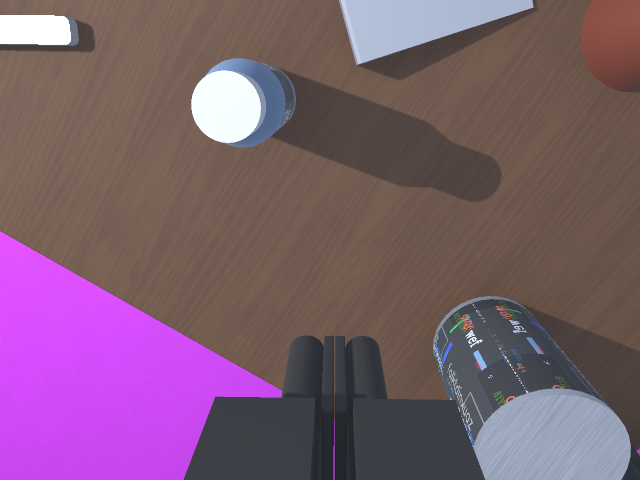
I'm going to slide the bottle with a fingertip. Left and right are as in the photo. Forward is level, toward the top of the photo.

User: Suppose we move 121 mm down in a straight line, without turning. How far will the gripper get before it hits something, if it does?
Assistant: All the way
